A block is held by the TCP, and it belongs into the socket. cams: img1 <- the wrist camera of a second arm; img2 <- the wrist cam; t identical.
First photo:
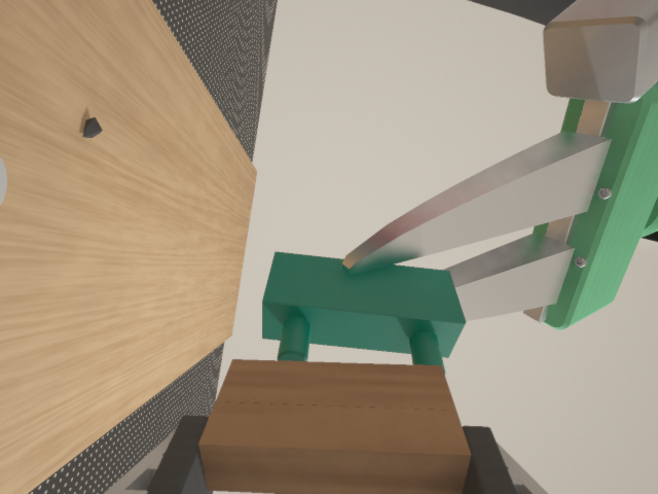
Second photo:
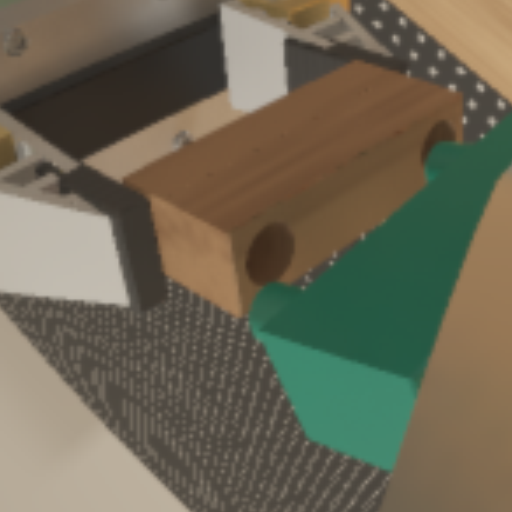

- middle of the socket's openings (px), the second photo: (361, 196)

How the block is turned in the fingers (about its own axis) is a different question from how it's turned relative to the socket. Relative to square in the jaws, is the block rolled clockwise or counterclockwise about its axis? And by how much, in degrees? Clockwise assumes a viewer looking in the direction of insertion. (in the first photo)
6 degrees counterclockwise
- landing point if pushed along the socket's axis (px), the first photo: (362, 385)
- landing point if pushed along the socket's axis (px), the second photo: (331, 220)
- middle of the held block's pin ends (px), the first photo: (361, 368)
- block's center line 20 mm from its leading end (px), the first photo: (359, 313)
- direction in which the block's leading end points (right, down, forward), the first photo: [-0.04, 0.60, -0.80]
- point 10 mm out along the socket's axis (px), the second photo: (413, 218)
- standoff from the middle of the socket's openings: 6 mm
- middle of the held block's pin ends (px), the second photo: (361, 234)

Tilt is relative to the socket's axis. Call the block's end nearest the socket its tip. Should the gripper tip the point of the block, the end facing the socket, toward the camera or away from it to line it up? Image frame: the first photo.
Toward the camera

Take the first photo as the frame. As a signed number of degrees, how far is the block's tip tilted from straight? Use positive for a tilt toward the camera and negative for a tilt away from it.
-13°
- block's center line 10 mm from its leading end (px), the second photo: (414, 244)
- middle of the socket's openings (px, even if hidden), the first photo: (335, 382)
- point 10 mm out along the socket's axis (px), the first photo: (336, 355)

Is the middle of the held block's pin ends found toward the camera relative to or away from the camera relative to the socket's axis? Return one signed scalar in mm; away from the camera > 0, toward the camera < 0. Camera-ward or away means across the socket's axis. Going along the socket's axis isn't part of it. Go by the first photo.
1

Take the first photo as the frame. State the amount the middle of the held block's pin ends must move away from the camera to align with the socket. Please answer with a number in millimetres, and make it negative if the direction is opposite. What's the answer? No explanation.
-1

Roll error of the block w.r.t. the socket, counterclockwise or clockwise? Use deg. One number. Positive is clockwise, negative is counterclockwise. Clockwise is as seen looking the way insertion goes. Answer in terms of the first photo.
-6

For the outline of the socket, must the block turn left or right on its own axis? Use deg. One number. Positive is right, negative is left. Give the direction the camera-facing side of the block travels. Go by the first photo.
-6

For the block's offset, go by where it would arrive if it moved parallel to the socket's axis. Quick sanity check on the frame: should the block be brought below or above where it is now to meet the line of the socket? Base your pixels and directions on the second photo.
Above
